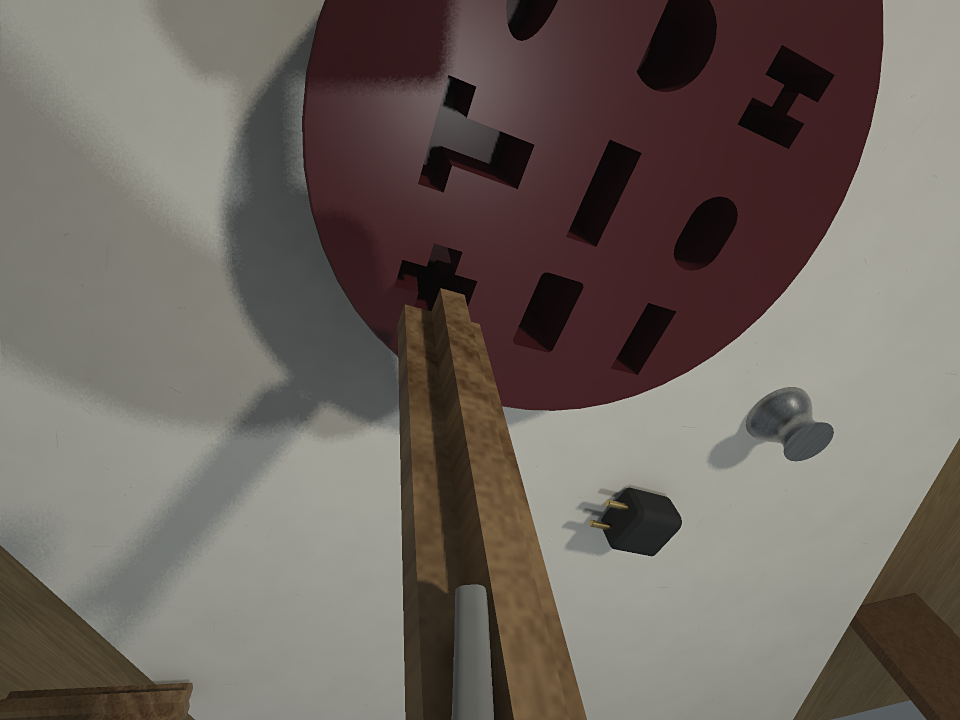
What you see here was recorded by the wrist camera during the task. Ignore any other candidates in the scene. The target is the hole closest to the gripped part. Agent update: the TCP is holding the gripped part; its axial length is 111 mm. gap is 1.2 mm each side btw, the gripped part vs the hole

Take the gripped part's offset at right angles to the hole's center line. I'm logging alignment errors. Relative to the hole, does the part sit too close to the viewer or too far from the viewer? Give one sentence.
It sits too far from the viewer.

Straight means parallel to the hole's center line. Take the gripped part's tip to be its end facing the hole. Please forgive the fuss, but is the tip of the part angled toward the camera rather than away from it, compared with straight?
Yes

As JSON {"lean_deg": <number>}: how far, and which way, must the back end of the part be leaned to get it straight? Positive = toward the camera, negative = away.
{"lean_deg": 5}

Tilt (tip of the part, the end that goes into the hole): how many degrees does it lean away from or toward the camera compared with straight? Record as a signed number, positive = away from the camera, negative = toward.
-5°

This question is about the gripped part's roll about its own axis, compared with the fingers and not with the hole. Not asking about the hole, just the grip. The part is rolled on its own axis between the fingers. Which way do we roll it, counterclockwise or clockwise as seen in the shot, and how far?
Counterclockwise, 26°

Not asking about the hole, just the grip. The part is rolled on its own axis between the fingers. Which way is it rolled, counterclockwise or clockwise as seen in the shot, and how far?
Clockwise, 26°

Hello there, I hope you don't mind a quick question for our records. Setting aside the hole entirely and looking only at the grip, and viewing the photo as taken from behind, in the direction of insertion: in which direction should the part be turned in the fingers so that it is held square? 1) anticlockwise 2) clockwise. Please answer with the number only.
1

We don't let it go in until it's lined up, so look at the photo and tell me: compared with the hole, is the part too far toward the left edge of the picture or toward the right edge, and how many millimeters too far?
Toward the left edge, 1.4 mm

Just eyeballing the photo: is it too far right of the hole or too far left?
It's too far left.

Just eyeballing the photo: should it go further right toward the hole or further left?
It should go further right.
